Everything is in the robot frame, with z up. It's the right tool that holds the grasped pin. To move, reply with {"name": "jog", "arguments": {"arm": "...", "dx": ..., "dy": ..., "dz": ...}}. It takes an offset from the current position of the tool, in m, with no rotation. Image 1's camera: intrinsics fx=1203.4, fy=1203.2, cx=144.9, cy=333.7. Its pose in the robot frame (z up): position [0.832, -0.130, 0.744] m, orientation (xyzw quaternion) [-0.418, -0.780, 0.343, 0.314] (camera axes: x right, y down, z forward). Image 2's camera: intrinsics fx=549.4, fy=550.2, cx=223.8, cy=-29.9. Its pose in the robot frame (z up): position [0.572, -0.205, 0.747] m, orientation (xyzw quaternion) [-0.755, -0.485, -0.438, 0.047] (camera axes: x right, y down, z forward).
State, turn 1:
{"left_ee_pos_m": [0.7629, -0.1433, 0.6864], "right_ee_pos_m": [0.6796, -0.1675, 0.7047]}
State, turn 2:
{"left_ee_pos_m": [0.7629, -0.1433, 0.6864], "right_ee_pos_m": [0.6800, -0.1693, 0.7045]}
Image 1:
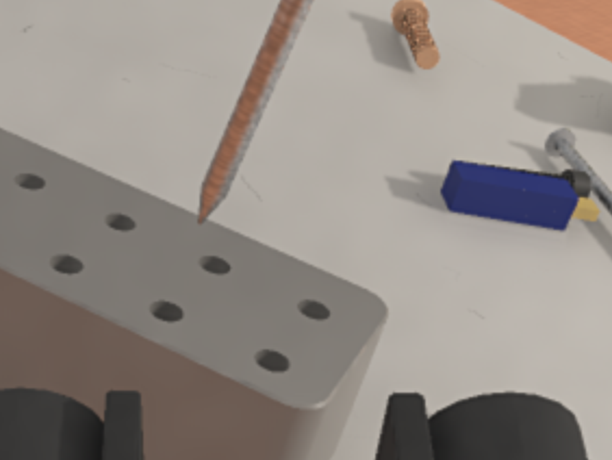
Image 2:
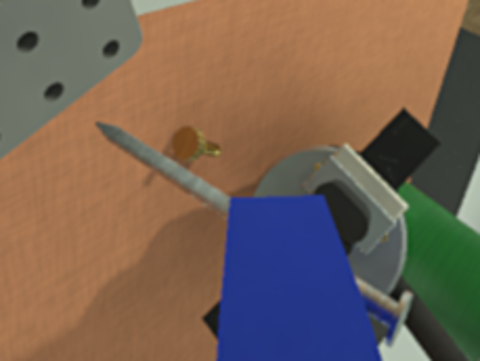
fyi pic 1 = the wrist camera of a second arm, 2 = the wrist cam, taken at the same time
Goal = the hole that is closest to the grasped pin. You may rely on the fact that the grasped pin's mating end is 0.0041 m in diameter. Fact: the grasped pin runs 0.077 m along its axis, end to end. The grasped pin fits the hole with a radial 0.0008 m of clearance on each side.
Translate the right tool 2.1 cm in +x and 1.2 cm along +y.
{"name": "jog", "arguments": {"arm": "right", "dx": 0.0210, "dy": 0.0120, "dz": 0.0000}}

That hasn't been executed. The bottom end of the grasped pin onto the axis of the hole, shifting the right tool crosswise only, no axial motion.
{"name": "jog", "arguments": {"arm": "right", "dx": -0.0001, "dy": -0.0016, "dz": 0.0000}}
